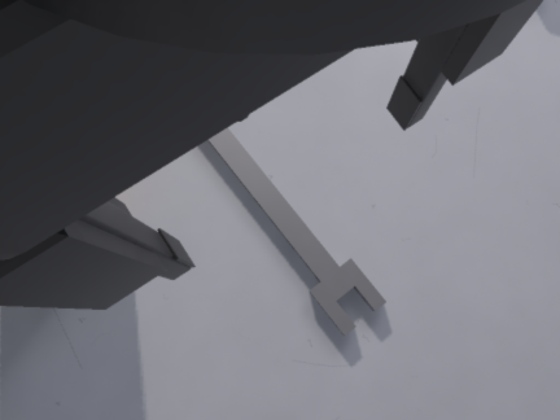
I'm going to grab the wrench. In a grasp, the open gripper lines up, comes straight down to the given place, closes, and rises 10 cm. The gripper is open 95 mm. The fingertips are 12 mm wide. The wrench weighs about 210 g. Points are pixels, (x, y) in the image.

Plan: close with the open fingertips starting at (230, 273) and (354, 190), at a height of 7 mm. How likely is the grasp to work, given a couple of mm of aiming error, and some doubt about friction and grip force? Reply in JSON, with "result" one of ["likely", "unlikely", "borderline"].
{"result": "borderline"}
